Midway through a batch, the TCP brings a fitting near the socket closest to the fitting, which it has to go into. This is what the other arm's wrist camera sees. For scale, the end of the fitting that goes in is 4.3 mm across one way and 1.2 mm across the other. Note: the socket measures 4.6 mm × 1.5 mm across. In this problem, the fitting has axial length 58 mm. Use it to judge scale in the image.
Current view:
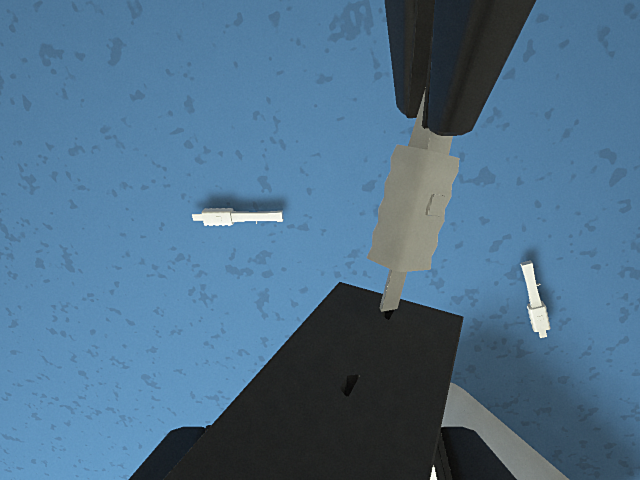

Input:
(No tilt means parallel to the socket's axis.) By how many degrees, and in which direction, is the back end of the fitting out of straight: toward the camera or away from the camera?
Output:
10.4°, away from the camera
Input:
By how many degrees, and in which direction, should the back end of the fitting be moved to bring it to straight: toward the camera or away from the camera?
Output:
10.4°, toward the camera
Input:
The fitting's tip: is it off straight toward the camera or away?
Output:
Toward, by 10.4°.
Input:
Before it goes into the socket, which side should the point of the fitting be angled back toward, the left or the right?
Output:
It should be angled back toward the right.
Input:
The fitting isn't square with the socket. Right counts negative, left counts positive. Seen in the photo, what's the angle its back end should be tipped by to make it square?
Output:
4.2°
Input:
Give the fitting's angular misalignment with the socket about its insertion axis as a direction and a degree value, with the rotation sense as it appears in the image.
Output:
clockwise 27.0 deg
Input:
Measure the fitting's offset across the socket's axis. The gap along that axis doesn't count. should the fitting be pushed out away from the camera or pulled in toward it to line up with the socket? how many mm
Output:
pushed out away from the camera, 2 mm
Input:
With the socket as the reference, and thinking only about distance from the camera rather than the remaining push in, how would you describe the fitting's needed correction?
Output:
Further from the camera
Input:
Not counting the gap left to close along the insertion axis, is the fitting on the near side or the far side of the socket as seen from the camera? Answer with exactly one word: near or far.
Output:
near
